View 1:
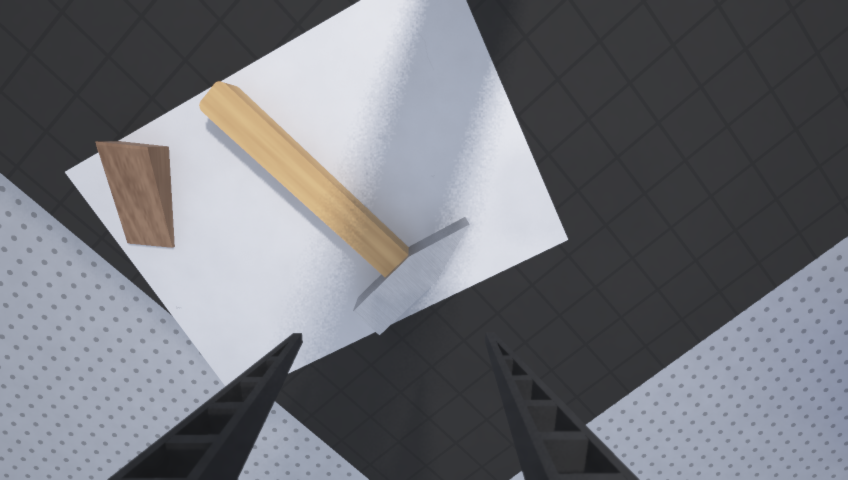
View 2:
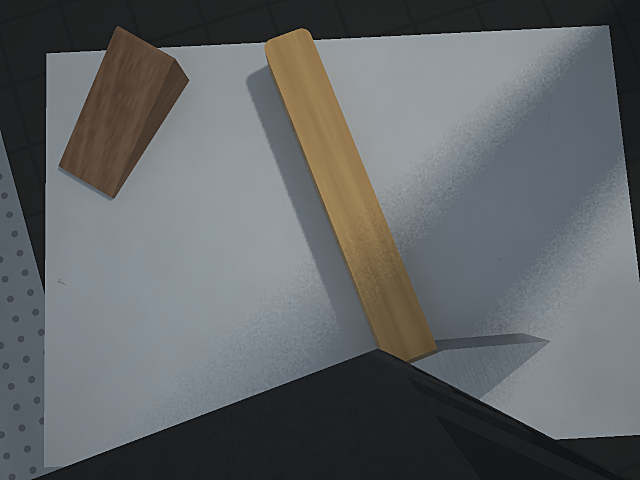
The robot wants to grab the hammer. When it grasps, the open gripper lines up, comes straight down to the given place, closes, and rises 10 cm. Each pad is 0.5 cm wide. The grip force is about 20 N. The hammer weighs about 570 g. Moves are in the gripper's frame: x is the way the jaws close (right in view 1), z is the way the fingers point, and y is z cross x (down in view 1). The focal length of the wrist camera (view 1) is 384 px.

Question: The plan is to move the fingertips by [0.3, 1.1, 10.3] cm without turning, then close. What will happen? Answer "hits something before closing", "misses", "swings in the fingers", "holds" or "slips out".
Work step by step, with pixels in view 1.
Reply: Open fingertips: [349, 278] and [463, 278]
Their height above the table: 3.5 cm
Way in: clear.
Between the pads: nothing. They close 0.7 cm short of it.
Answer: misses
